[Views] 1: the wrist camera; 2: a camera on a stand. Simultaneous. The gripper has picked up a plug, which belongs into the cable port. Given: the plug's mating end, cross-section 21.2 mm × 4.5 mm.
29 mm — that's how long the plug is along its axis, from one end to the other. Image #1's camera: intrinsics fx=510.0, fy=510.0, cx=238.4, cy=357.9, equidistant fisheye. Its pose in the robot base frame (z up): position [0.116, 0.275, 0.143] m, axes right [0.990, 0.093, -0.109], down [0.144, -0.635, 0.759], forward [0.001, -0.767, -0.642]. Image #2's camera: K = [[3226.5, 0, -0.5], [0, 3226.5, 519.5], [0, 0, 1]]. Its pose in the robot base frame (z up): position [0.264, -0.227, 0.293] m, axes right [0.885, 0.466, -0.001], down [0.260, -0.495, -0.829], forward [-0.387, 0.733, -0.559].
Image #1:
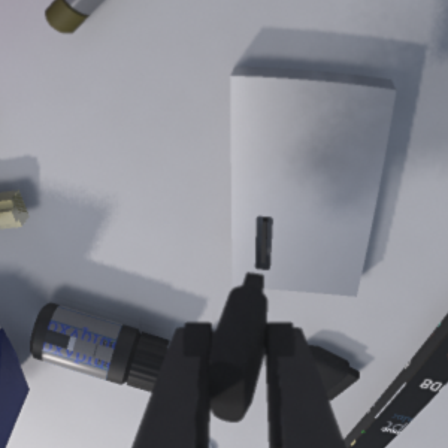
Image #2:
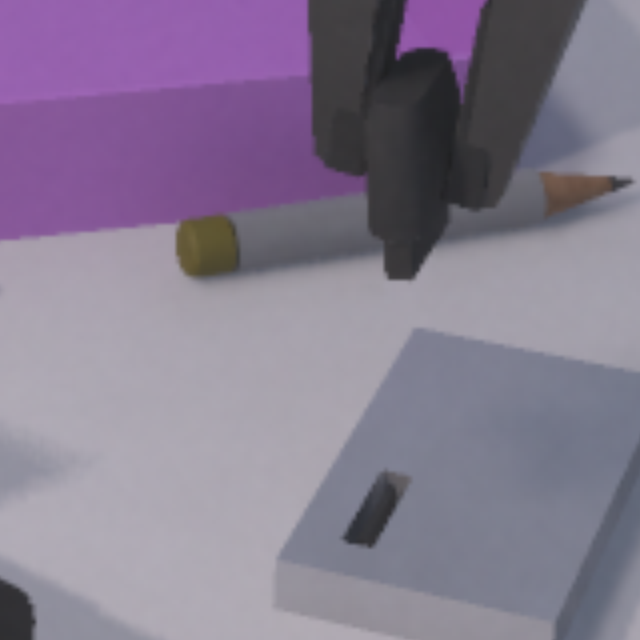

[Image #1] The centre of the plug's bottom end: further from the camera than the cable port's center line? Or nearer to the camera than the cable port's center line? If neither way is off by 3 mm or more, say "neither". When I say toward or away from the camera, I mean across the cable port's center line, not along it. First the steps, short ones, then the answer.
Image #1: leading end at (254, 304), cable port at (263, 244)
Image #2: leading end at (418, 250), cable port at (377, 508)
Let g be the gap along the axis, d the offset away from image #1's camera, and s the offset to the right in image #1
s ≈ -0.5 mm
In image #1 it looks 15.4 mm out along the axis: 0.6 g + 0.8 d = 15.4
In image #2 it looks 40.0 mm out along the axis: 0.83 g - 0.52 d - 0.17 s = 40.0
Solving: g = 40.9 mm, d = -11.4 mm
Answer: Nearer
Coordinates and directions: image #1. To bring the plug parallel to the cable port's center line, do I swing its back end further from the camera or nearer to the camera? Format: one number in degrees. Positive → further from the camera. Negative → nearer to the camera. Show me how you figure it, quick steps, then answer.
Leading end at (254, 304)
20 mm back along its center line: (236, 363)
If it were straight, that would be at (246, 365)
The difference has a component of 0.3 px nearer to the camera
At about 2.8 px/mm, that's 0.3 / 2.8 = 0.1 mm
Its back end leans asin(0.1 / 20) = 0° that way
Answer: 0
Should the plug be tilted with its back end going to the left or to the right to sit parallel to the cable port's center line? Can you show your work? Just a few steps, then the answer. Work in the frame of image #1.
Leading end at (254, 304)
20 mm back along its center line: (236, 363)
If it were straight, that would be at (246, 365)
The difference has a component of 10.5 px to the left
At about 4.43 px/mm, that's 10.5 / 4.43 = 2.4 mm
Its back end leans asin(2.4 / 20) = 7° that way, so its leading end points to the right
Answer: Right
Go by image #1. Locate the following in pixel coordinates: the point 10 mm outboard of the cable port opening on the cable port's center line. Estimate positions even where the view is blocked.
(261, 263)
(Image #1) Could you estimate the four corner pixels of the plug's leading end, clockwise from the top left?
(246, 270), (264, 273), (261, 335), (245, 332)
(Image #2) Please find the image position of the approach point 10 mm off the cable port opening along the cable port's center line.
(381, 455)
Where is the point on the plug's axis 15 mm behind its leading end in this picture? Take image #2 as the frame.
(414, 160)
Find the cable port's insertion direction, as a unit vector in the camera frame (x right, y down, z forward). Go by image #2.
[0.00, 0.83, 0.56]
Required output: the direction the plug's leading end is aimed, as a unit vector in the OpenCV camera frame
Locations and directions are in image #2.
[0.11, 0.85, 0.51]
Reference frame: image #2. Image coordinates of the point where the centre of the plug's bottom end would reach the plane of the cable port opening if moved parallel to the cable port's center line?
(400, 472)
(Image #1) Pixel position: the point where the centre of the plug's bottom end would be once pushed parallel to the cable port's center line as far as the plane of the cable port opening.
(265, 215)
